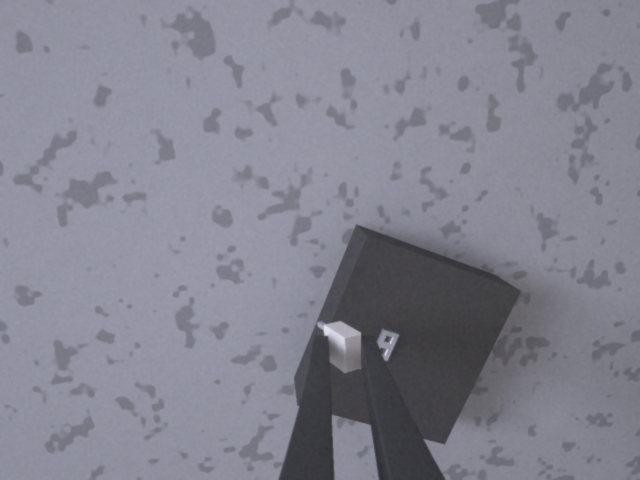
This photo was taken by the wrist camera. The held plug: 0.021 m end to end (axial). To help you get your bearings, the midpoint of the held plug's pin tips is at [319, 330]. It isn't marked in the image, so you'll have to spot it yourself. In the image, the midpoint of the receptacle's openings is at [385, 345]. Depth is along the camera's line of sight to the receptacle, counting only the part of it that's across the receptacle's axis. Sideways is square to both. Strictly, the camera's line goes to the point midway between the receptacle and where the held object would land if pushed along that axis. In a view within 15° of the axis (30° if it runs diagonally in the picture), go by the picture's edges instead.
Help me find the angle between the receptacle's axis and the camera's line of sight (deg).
32 degrees

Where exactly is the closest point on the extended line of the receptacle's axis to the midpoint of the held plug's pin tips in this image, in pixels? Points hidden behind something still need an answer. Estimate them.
[393, 358]

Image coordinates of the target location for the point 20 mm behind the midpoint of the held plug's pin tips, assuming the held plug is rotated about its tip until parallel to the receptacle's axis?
[327, 360]

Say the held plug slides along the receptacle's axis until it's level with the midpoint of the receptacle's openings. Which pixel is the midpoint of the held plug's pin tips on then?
[316, 318]

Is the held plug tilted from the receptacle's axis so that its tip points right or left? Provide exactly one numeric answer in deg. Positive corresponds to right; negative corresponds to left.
-21

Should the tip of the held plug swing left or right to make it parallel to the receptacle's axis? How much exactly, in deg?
Right, 21 degrees

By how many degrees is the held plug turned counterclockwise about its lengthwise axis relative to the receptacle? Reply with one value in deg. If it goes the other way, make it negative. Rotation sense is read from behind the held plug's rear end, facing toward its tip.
21

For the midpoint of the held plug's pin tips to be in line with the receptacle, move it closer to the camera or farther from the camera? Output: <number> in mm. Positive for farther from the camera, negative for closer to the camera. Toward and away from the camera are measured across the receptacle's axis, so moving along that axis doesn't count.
21.3

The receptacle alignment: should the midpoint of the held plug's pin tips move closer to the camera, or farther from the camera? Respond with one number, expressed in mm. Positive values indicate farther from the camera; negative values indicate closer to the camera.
21.3
